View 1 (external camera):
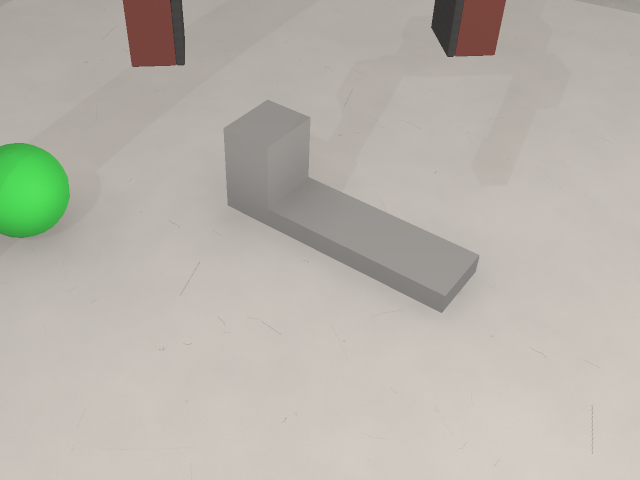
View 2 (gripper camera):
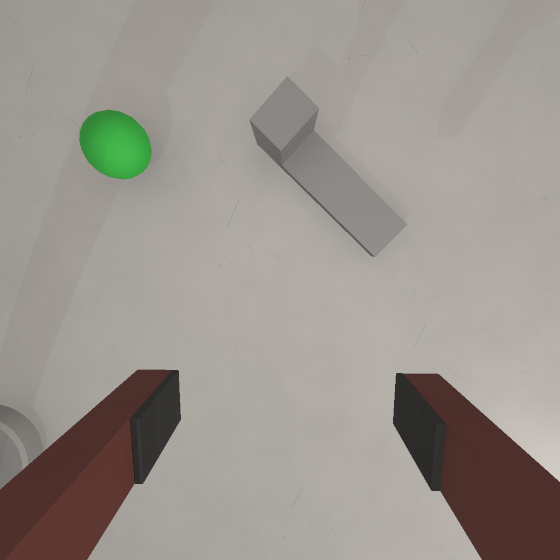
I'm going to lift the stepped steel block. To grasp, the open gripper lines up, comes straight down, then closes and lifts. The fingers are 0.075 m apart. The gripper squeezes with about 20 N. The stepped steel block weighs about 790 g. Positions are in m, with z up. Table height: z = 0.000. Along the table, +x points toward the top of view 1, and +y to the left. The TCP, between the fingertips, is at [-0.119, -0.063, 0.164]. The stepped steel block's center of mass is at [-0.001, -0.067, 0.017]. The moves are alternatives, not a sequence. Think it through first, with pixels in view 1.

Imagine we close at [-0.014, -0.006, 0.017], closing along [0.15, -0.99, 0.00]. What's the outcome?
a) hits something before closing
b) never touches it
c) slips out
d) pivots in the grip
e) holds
Open fingertips: [124, 213] and [269, 203]
Their height above the table: 0.017 m
Way in: a finger hits the stepped steel block at [268, 142].
Answer: a

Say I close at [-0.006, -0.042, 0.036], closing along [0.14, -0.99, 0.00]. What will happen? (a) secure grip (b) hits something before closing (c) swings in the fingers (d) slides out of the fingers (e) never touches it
Open fingertips: [192, 175] and [337, 168]
Their height above the table: 0.036 m
Way in: clear.
The fingers overlap it by 0.015 m from their tips.
They meet a corner or a slope.
That's too steep for friction to hold.
Answer: d

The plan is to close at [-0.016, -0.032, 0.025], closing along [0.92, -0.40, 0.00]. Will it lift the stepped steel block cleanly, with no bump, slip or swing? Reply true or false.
Open fingertips: [210, 243] and [278, 162]
Their height above the table: 0.025 m
Way in: a finger hits the stepped steel block at [276, 121].
Answer: false
